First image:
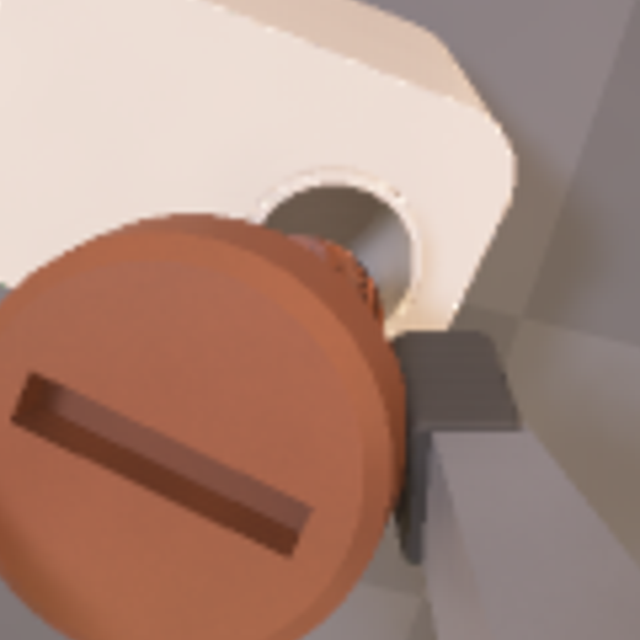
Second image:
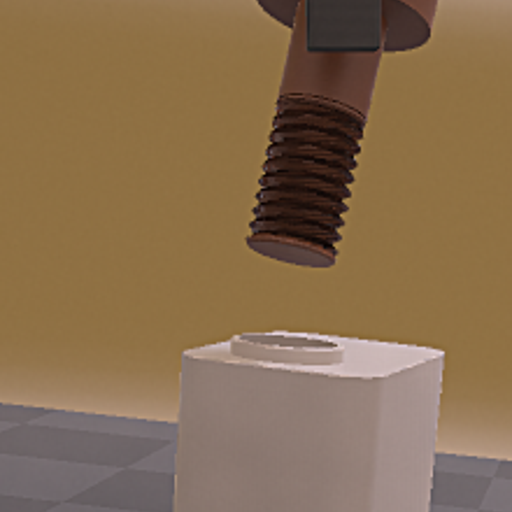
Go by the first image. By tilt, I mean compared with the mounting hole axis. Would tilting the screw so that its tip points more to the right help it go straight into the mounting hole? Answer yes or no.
no
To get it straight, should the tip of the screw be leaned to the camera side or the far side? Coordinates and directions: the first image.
Lean it 12.1° to the camera side.
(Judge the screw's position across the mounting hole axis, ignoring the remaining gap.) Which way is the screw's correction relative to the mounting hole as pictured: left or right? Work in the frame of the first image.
Right
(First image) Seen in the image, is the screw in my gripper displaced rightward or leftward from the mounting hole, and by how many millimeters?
Leftward, 5 mm
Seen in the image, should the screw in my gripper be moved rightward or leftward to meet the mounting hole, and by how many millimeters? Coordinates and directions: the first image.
Rightward, 5 mm
